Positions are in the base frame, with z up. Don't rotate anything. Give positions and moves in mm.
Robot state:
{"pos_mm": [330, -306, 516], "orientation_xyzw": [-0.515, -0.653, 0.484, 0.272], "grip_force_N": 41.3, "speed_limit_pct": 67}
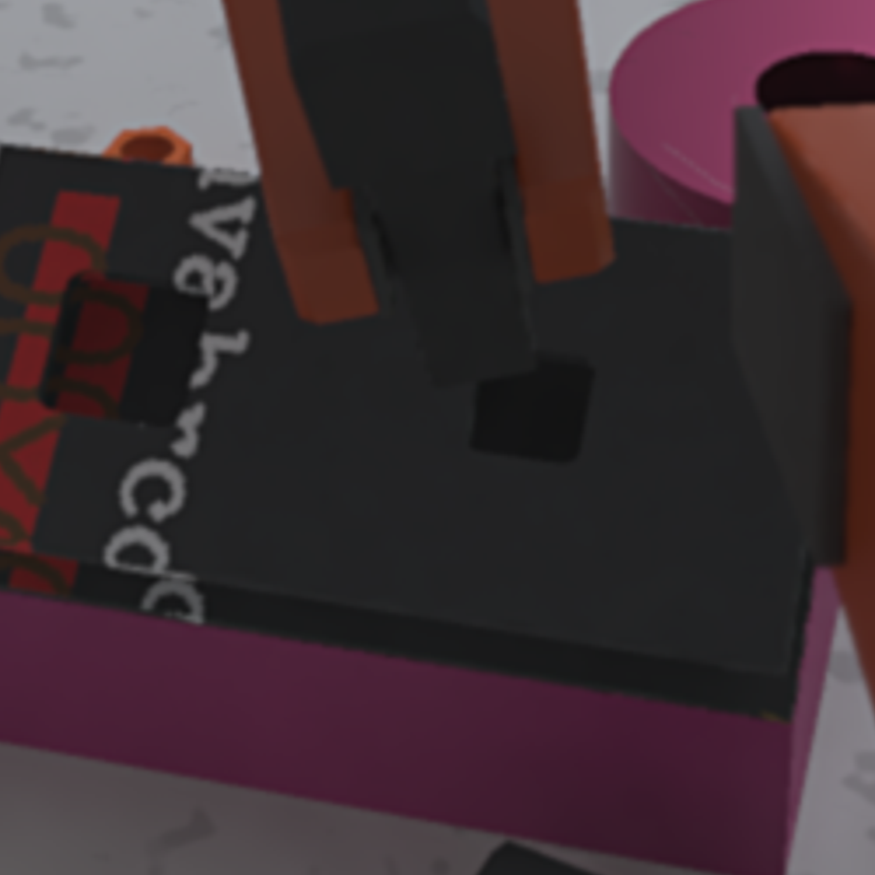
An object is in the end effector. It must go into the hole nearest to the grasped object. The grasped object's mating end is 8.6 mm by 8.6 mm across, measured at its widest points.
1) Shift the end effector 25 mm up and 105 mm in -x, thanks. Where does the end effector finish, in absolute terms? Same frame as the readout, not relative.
[225, -306, 541]
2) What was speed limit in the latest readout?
67%
